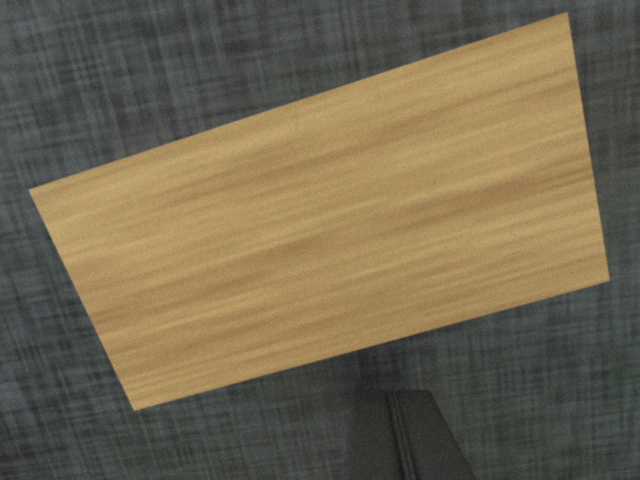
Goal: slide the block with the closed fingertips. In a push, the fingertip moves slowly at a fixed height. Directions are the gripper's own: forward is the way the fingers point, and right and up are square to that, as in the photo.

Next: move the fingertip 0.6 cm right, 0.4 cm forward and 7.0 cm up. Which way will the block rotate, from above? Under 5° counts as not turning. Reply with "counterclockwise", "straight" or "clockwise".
counterclockwise
